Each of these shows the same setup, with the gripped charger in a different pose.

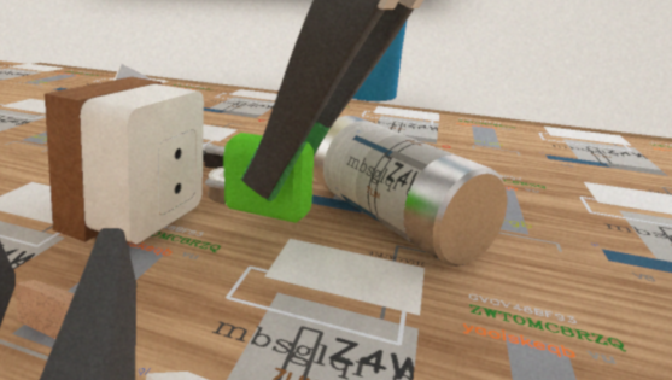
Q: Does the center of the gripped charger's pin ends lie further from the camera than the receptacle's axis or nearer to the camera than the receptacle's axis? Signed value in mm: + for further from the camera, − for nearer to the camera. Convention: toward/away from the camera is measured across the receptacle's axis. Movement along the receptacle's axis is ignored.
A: 13.3
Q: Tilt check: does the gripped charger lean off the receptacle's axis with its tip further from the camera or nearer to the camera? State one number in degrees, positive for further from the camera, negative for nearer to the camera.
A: -1.1
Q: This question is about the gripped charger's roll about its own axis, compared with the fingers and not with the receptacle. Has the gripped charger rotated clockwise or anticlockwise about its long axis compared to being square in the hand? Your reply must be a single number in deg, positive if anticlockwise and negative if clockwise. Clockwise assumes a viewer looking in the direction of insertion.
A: 0.1
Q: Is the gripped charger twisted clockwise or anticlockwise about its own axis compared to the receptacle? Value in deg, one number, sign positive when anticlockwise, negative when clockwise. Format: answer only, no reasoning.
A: -0.5
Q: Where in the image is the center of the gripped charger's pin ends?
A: (207, 165)
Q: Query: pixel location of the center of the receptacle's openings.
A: (178, 171)

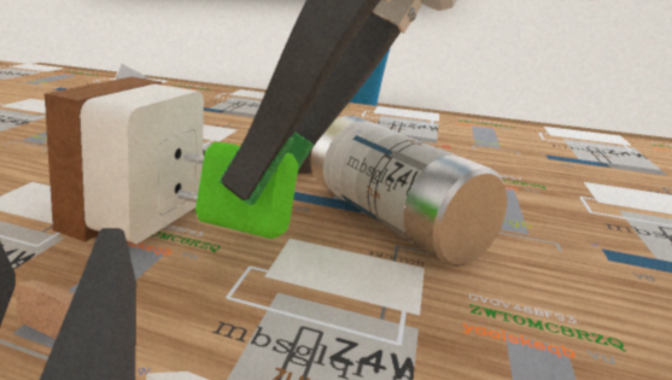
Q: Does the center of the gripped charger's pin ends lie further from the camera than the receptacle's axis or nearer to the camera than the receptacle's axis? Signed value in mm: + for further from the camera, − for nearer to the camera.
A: -5.0
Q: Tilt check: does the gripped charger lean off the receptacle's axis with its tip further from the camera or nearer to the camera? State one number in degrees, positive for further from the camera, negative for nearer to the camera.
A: -1.7
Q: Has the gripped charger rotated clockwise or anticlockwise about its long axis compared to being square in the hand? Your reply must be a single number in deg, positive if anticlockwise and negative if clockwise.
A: 0.0
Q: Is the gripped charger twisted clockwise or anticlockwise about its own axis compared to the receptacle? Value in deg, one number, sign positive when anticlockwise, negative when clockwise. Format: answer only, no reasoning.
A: -19.0
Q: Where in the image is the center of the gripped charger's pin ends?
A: (182, 175)
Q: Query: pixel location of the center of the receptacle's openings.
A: (178, 171)
